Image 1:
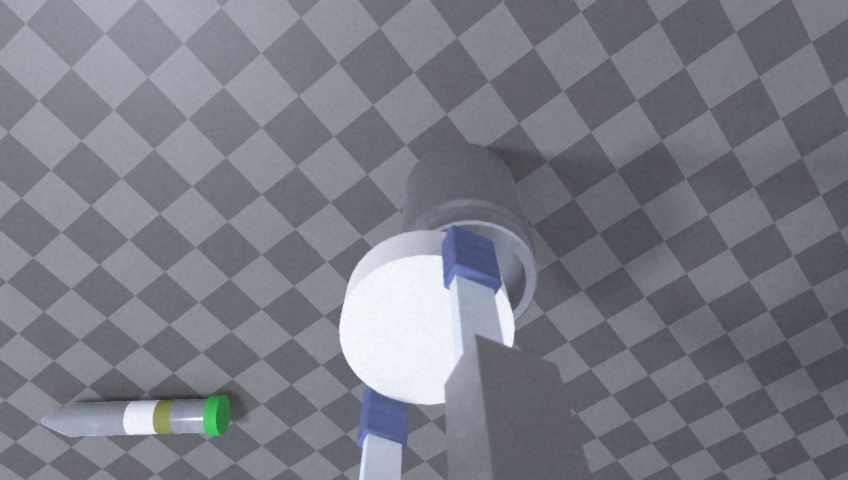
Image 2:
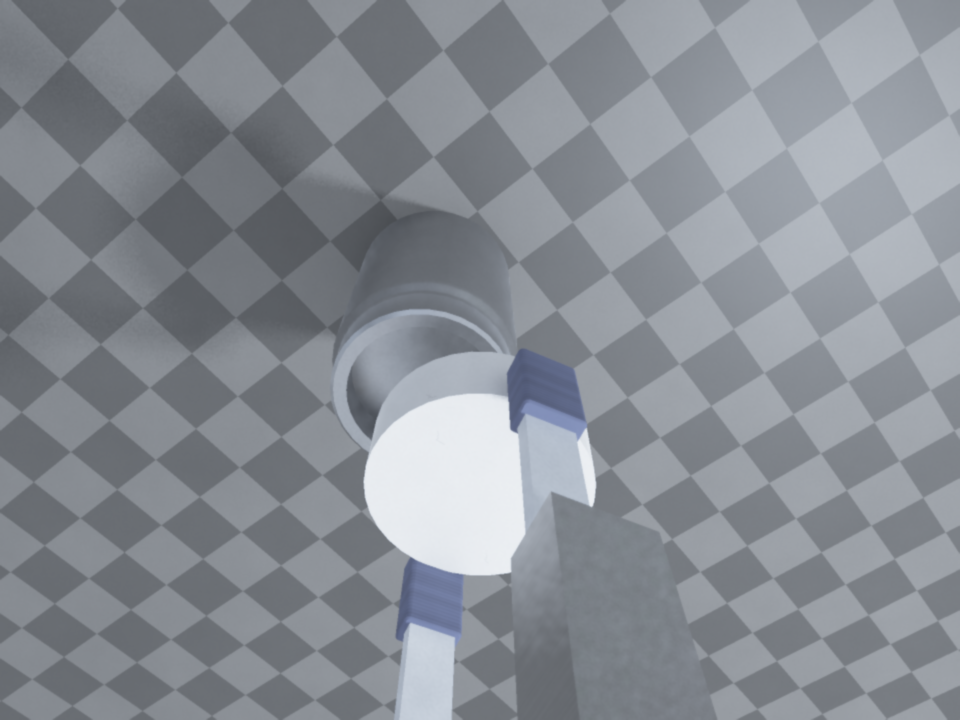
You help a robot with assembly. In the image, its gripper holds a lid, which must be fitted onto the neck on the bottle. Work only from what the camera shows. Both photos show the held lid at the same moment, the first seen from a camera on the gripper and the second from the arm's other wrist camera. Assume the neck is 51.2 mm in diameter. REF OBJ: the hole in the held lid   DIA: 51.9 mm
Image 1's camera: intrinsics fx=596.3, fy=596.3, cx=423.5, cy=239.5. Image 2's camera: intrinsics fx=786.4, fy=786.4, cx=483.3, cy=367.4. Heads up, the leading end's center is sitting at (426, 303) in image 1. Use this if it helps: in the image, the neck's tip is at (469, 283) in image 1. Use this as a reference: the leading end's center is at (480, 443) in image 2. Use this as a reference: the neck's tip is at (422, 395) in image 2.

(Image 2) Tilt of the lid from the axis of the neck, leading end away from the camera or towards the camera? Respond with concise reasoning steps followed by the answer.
If it were straight, the lid would be seen about 33° from end-on
It's seen about 36° from end-on
Its rear end leans 36 - 33 = 3° away from the camera, so its leading end points towards the camera
So: towards
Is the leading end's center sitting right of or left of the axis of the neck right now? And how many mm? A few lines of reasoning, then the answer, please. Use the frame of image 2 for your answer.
Leading end at (480, 443), neck at (422, 395)
Gap along the axis ≈ 18.9 mm
Pushed straight on, it lands at (480, 406)
Its miss has a component of 58.4 px right
Scale that way ≈ 3.6 px/mm
Offset = 58.4 / 3.6 = 16.2 mm
So: right, 16.2 mm
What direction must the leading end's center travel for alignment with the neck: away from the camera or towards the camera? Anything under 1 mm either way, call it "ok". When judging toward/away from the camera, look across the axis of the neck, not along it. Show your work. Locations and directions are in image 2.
Image 2: leading end at (480, 443), neck at (422, 395)
Image 1: leading end at (426, 303), neck at (469, 283)
Let g be the gap along the axis, d the offset away from image 2's camera, and s the offset to the right in image 2
s ≈ 16.2 mm
In image 2 it looks 10.5 mm out along the axis: 0.5 g + 0.87 d - 0.07 s = 10.5
In image 1 it looks 5.1 mm out along the axis: 0.52 g - 0.84 d - 0.16 s = 5.1
Solving: g = 18.9 mm, d = 2.5 mm
So: towards
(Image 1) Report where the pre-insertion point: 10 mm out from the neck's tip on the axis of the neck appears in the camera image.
(471, 298)
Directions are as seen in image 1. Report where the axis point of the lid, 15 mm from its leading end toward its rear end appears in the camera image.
(426, 327)
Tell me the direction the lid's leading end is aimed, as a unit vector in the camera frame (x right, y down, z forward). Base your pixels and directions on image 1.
[-0.01, -0.40, 0.91]
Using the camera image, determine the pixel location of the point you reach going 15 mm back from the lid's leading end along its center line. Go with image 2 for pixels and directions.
(479, 480)
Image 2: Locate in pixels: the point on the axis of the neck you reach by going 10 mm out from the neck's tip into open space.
(420, 414)
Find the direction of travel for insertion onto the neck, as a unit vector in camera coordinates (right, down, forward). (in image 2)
[-0.01, -0.46, 0.89]
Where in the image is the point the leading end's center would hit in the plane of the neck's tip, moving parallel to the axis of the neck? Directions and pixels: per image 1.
(426, 275)
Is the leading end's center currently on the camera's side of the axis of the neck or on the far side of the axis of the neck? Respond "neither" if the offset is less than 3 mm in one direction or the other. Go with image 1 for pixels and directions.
camera's side
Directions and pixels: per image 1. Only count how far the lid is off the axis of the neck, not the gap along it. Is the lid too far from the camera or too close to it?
Too close to the camera, by 4.4 mm.
